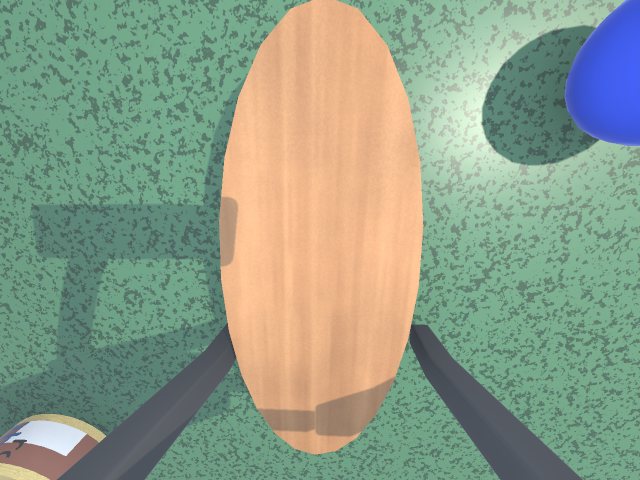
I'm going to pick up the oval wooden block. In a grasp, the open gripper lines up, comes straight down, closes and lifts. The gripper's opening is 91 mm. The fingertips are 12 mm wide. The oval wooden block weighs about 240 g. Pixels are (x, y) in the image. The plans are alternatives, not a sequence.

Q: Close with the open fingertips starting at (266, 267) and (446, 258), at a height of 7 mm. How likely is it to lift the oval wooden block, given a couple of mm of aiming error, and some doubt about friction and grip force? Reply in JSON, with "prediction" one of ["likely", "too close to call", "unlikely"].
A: {"prediction": "unlikely"}

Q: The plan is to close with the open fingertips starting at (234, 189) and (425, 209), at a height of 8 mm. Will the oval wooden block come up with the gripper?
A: Yes.

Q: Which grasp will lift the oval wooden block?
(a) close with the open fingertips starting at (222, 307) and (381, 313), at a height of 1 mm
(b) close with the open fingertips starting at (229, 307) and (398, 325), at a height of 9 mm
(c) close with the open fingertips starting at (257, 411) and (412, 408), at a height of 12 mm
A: (b)

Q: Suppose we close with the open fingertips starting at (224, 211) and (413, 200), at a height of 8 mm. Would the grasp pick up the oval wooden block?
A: Yes.

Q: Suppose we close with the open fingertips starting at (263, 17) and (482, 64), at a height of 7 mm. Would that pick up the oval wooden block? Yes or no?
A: No

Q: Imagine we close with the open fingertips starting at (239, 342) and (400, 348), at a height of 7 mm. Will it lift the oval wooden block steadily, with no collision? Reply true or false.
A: true

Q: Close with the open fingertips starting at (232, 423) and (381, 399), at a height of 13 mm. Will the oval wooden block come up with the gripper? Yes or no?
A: No

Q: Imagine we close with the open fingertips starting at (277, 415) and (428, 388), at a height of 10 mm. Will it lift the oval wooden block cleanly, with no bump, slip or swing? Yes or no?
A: No

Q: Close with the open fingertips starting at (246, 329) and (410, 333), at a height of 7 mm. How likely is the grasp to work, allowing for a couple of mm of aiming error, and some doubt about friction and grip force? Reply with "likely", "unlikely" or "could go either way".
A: likely
